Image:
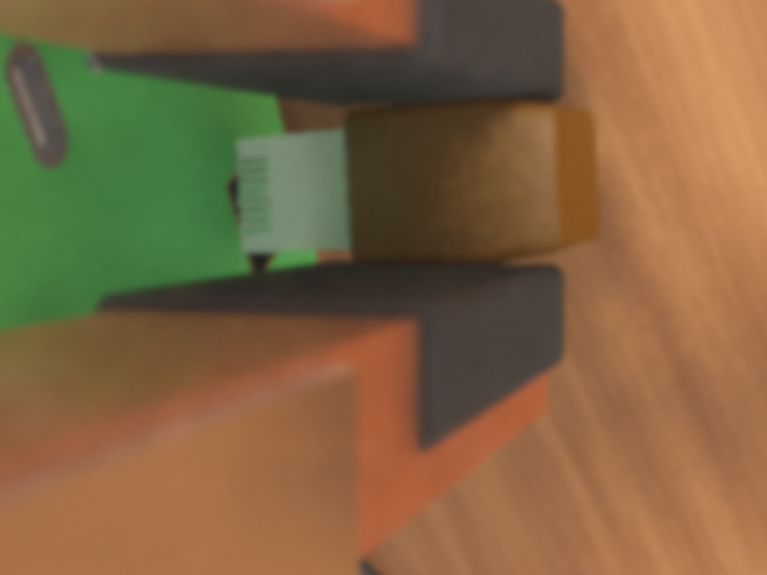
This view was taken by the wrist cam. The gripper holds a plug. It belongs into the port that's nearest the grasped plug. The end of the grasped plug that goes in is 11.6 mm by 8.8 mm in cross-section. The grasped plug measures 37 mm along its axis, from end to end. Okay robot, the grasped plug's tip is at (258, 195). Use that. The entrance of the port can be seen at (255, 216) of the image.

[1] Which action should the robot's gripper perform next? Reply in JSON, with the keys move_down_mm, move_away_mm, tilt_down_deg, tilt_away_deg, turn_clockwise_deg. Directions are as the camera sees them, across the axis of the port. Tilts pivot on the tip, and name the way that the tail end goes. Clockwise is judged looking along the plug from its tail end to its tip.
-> {"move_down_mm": 2.3, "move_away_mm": 3.9, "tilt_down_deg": 3, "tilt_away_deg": 13, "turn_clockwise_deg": -31}
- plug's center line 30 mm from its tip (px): (512, 179)
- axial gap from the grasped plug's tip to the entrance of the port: 2.4 mm
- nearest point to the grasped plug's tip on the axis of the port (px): (275, 217)
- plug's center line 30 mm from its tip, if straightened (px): (538, 197)
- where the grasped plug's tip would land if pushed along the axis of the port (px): (237, 195)
